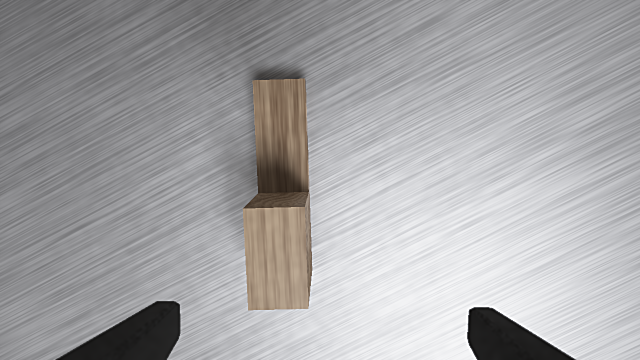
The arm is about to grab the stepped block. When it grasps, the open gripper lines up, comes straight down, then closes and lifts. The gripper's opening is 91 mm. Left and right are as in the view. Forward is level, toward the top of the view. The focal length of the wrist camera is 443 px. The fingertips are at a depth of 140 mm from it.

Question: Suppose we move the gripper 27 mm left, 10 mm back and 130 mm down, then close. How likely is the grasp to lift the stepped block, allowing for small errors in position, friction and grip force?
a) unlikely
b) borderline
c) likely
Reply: c
